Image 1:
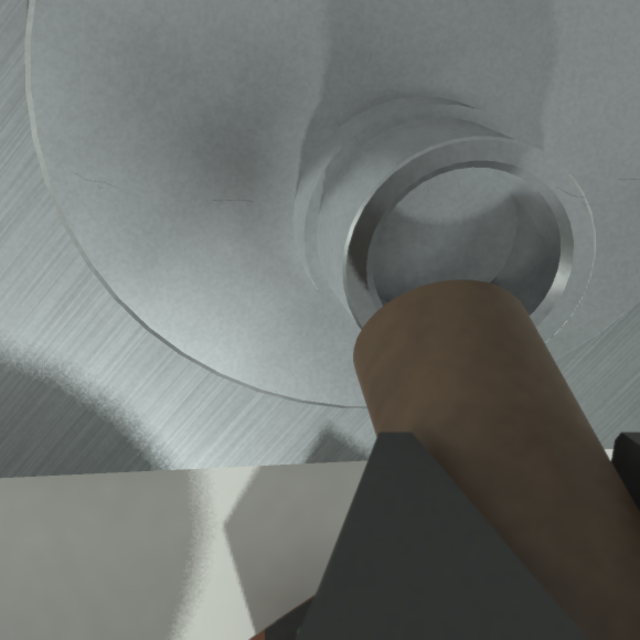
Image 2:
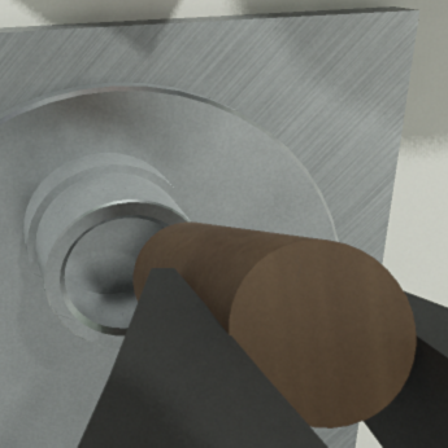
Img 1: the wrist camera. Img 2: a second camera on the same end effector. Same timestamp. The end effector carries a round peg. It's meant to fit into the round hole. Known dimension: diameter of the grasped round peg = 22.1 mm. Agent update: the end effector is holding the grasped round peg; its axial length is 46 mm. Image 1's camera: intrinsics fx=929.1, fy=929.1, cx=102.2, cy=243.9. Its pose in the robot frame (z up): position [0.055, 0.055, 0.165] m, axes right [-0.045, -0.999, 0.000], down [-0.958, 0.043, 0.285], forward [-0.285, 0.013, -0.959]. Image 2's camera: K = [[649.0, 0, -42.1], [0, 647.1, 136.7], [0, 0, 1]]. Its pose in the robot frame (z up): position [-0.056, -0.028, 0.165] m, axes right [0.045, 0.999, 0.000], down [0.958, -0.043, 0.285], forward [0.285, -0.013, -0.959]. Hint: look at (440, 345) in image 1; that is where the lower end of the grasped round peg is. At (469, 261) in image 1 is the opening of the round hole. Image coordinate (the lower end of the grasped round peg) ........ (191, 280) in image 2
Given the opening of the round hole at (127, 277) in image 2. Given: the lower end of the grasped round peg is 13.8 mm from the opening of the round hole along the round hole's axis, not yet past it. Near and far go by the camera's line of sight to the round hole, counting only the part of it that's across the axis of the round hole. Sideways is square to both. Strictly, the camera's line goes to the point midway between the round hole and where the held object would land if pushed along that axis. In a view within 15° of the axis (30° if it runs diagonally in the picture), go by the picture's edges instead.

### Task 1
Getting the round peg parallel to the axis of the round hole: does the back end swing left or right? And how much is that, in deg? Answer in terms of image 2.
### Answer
Left, 10°

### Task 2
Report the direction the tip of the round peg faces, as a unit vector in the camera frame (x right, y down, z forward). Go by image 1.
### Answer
[-0.02, -0.61, 0.79]

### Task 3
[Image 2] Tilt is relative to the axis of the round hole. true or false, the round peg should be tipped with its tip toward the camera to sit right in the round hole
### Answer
true

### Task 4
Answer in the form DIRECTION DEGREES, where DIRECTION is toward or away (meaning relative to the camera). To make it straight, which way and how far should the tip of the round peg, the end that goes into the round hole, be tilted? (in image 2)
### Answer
toward 19

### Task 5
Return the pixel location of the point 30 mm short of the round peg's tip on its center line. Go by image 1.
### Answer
(529, 551)

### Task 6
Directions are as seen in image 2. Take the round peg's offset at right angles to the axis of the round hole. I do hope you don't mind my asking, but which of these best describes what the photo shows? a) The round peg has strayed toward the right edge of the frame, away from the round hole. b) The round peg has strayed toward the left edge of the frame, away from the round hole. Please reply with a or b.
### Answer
a

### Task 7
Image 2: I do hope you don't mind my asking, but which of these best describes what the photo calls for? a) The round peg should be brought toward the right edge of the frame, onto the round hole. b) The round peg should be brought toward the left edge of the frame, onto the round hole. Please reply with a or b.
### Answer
b

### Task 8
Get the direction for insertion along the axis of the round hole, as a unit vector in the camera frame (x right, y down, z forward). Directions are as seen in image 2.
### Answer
[0.00, -0.28, 0.96]

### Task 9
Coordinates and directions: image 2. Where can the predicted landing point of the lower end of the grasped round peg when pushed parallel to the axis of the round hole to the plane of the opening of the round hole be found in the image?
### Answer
(169, 247)

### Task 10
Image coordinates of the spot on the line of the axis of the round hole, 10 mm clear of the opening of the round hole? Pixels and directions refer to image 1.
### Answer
(498, 285)

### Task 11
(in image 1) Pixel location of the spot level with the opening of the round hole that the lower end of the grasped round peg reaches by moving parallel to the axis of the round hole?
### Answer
(406, 307)

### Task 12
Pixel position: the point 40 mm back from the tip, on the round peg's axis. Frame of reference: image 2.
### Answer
(298, 323)

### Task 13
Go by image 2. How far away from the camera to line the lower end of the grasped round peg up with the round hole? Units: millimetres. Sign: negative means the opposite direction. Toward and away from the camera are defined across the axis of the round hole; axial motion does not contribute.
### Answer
+1.5

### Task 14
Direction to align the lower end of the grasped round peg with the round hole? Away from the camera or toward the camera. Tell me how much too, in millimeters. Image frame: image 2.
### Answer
Away, 1.5 mm

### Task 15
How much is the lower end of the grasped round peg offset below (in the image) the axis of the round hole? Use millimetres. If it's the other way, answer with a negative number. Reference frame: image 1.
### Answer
+6.9

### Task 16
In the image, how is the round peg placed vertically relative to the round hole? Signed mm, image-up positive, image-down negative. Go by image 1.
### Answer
-6.9 mm
